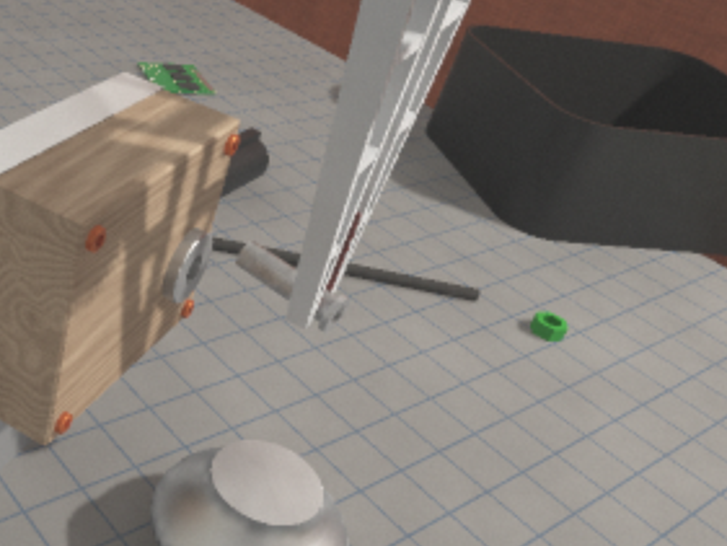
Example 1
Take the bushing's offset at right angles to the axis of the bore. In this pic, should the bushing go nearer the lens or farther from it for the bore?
Nearer
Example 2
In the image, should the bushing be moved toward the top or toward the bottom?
Bottom
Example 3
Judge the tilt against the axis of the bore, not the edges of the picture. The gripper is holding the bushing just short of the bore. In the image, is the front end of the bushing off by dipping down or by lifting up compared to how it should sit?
up
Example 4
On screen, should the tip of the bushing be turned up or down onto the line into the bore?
down
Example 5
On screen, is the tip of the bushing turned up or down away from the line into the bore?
up
